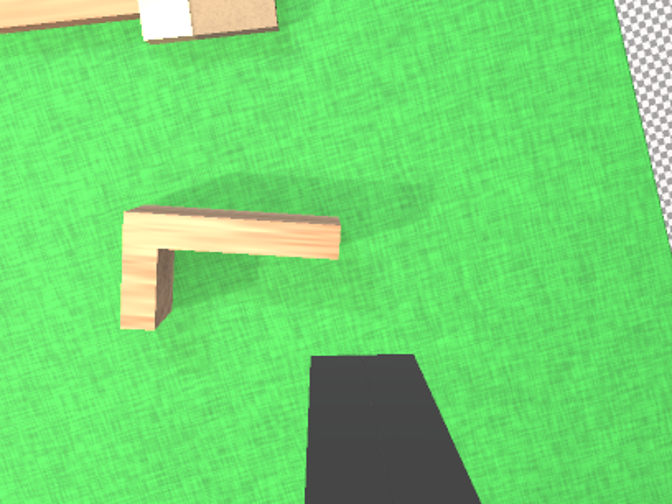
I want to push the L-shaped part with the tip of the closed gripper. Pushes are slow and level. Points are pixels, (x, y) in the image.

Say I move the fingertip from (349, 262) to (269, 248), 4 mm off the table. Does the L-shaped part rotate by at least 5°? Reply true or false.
false

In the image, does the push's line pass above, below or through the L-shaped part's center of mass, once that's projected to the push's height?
Through it

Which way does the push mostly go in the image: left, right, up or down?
left
